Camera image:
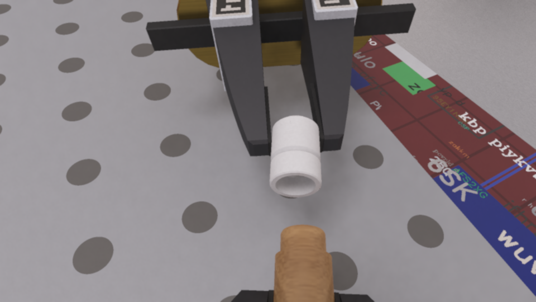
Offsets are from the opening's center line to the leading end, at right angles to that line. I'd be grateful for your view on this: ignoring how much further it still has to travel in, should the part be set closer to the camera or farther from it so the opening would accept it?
farther
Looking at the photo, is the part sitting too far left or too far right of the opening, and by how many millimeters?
Too far right, 2.2 mm
